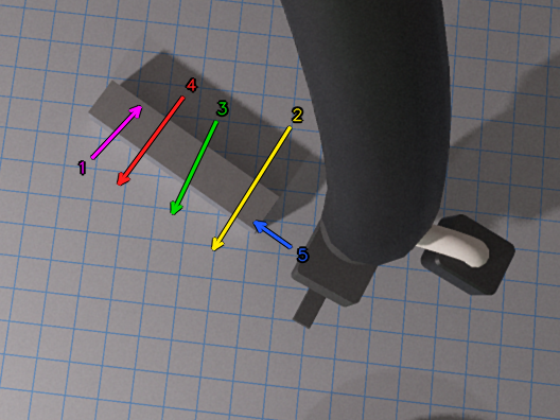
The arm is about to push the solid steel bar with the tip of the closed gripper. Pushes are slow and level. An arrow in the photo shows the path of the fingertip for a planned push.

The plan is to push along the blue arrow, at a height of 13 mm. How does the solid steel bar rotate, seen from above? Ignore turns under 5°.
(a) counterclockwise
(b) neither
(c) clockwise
b
